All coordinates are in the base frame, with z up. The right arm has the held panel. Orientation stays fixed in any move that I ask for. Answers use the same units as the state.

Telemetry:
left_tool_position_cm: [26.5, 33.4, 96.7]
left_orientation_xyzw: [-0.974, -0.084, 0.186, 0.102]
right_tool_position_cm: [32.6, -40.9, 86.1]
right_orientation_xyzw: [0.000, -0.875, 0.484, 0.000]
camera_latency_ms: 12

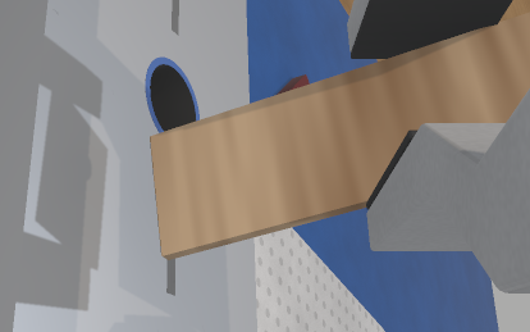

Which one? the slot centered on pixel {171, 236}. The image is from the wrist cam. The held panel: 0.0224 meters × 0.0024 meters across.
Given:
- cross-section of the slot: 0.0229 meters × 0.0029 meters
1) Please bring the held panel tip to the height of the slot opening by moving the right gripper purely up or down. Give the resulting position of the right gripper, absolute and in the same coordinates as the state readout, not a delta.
[32.6, -40.9, 85.1]
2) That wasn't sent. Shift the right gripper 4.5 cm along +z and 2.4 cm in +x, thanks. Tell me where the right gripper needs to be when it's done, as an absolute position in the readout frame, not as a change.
[35.0, -40.9, 90.6]
